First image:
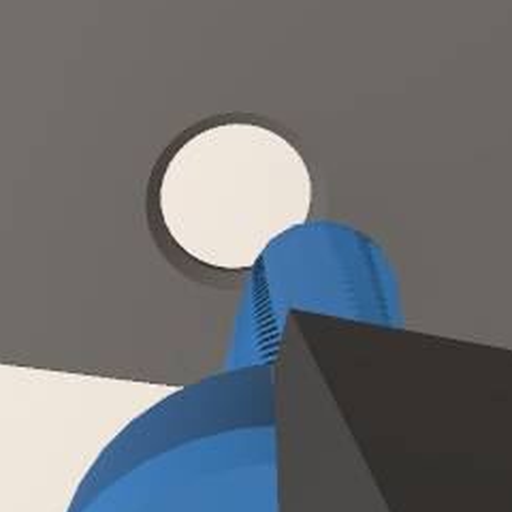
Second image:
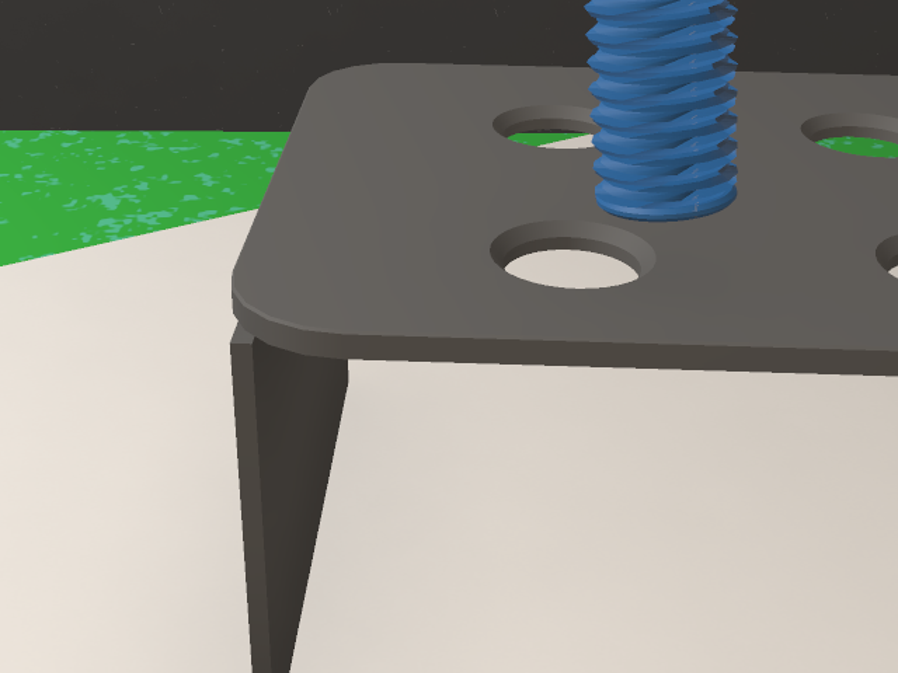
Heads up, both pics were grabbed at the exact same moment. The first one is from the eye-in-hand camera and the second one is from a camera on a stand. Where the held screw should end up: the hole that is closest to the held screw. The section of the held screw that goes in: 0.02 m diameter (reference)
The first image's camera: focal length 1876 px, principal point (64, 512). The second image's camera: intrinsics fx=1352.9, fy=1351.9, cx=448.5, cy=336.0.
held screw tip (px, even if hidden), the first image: (321, 294)
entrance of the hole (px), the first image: (236, 203)
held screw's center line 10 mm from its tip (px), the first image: (319, 311)
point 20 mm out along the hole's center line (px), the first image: (242, 244)
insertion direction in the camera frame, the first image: [0.05, -0.41, 0.91]
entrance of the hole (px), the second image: (572, 252)
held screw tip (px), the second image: (666, 200)
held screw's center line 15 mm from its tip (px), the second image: (663, 93)
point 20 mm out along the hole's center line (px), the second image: (580, 122)
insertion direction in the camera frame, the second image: [-0.02, 0.88, 0.47]
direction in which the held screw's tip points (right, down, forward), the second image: [0.09, 0.91, 0.40]
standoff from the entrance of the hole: 1.16 cm
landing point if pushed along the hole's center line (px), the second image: (658, 276)
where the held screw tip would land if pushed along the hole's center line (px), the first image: (314, 268)
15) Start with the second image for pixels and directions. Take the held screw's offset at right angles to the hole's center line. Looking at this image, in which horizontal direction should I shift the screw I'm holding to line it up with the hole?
To the left.
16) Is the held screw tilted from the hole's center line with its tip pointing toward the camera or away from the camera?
toward
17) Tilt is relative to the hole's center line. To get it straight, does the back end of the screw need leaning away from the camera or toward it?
Toward the camera
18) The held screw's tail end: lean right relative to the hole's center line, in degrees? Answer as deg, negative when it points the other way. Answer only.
-7
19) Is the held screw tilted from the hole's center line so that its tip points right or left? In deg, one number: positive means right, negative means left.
+7
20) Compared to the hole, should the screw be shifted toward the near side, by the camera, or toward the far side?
Toward the far side, 6.3 mm.
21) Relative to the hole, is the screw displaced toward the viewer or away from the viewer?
Toward the viewer
